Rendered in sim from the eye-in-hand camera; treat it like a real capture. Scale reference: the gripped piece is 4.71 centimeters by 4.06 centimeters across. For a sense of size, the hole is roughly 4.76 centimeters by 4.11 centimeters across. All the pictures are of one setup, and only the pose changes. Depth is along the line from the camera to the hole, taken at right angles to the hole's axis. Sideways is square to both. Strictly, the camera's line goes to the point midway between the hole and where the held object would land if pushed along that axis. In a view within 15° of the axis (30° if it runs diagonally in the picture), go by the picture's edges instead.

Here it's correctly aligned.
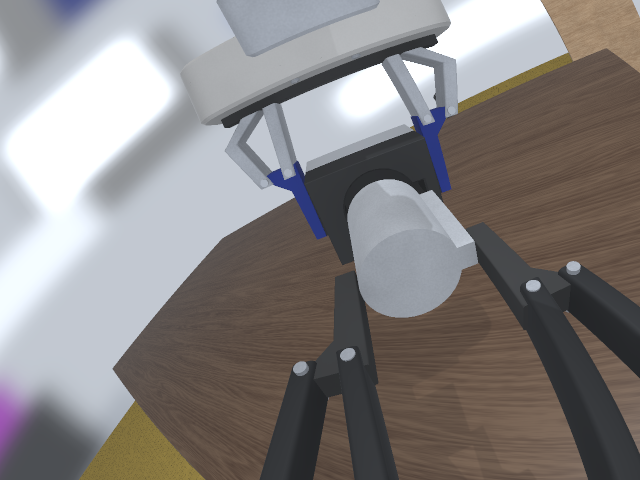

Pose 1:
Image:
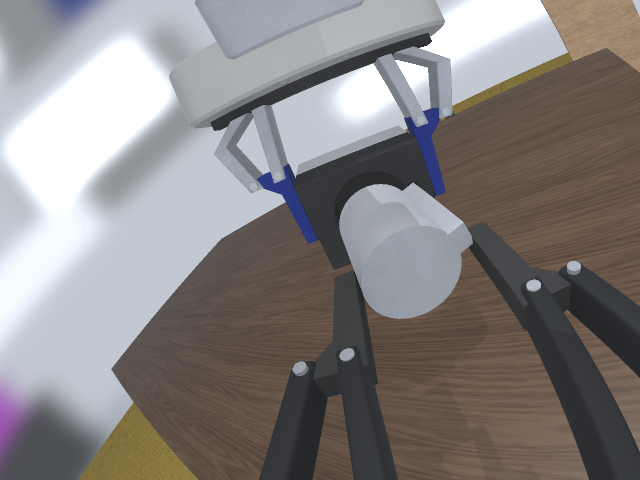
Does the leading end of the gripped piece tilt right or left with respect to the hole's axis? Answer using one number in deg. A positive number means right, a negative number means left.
-6

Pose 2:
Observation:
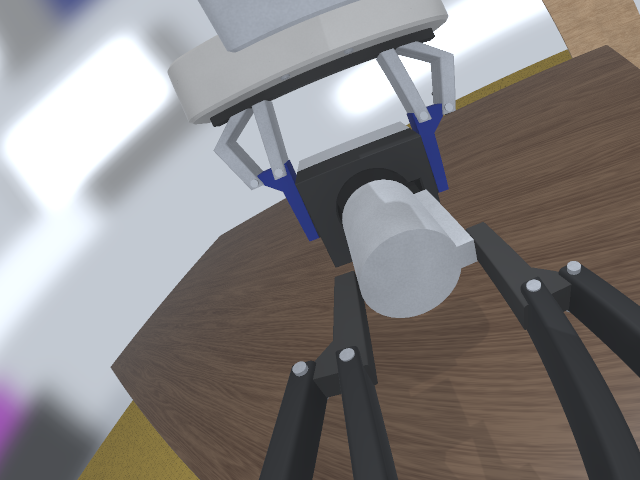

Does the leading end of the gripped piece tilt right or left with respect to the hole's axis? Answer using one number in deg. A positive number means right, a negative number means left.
-3

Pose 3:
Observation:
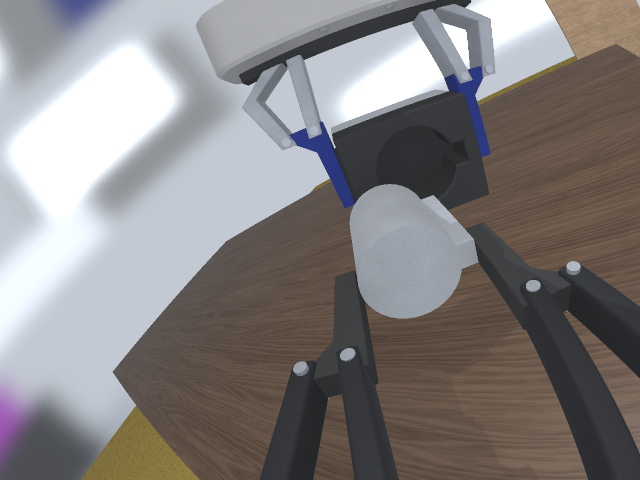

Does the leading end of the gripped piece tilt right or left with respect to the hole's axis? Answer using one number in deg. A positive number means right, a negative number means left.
1

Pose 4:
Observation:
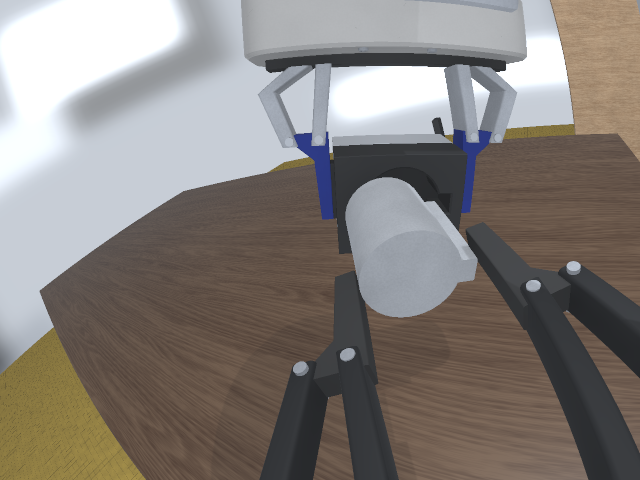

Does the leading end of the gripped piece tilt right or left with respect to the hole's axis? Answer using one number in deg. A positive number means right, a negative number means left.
-2

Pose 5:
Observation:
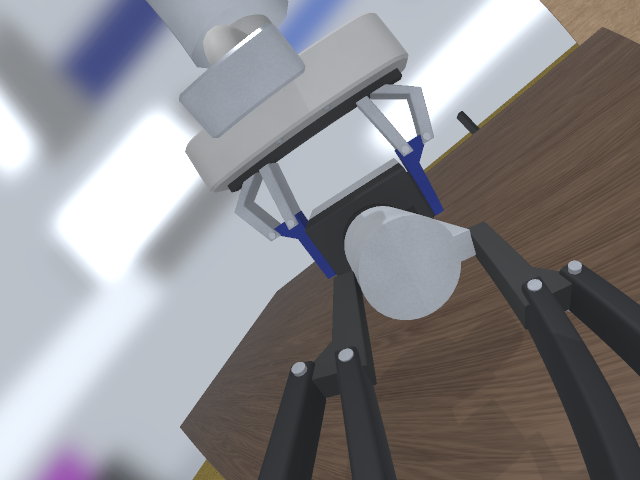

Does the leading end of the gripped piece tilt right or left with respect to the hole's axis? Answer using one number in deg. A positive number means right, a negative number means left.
-9

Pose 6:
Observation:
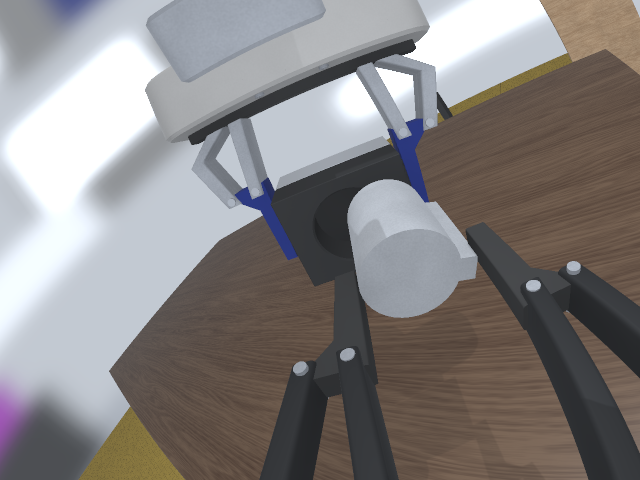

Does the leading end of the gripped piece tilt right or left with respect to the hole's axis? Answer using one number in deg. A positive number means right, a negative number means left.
0

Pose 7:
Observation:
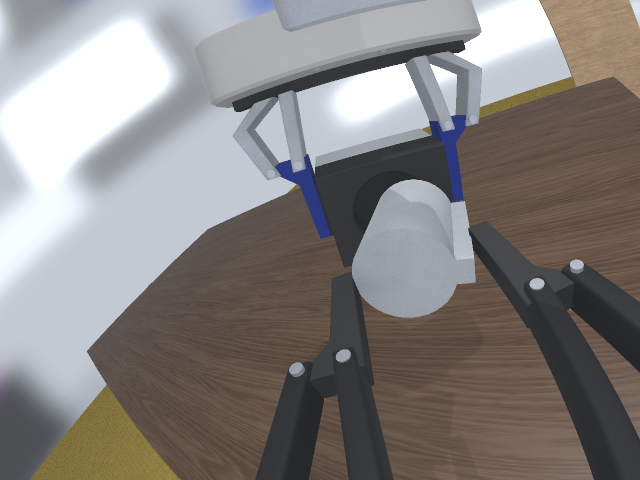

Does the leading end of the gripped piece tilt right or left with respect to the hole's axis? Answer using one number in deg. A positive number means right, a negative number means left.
16
